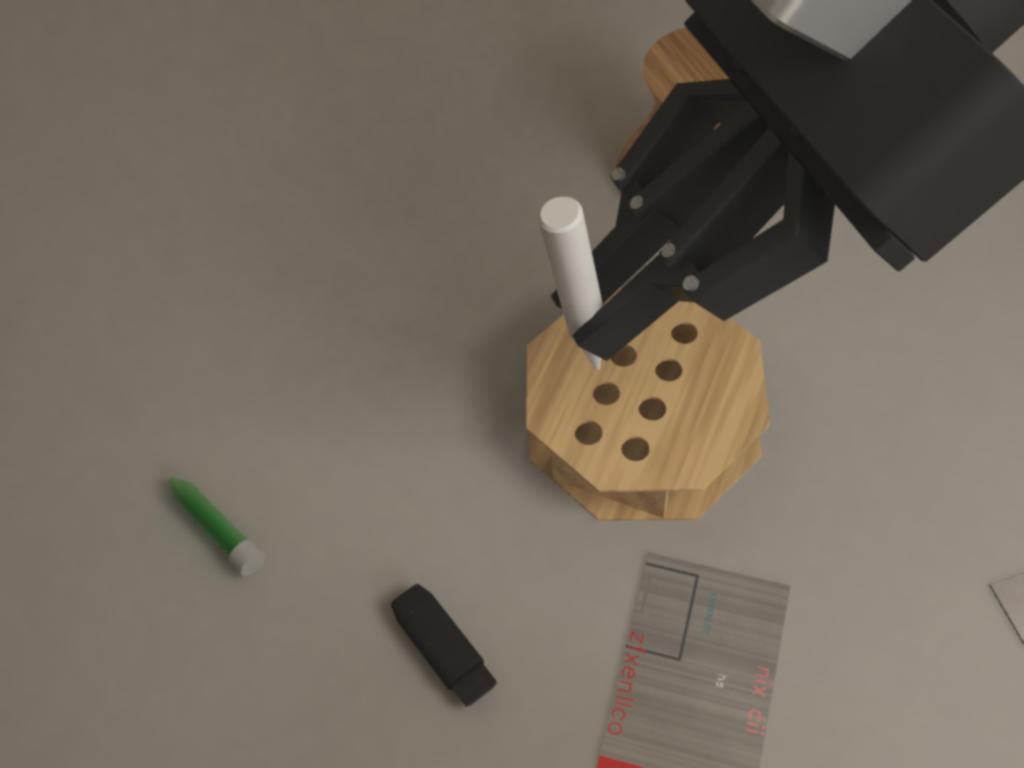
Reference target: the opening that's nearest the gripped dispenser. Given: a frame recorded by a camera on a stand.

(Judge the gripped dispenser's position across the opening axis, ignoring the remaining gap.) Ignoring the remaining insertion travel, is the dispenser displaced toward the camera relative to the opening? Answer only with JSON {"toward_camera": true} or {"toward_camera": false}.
{"toward_camera": false}
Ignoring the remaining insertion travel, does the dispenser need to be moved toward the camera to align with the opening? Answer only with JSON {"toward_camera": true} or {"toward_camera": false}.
{"toward_camera": true}
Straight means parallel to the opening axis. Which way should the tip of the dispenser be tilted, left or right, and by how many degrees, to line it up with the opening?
Left, 7 degrees
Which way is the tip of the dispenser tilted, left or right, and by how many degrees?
Right, 7 degrees
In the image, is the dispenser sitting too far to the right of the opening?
Yes
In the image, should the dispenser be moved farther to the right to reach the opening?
No
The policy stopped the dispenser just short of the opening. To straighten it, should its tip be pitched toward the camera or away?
Its tip should be pitched toward the camera.
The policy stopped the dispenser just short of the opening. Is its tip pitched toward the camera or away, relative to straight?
Its tip is pitched away from the camera.
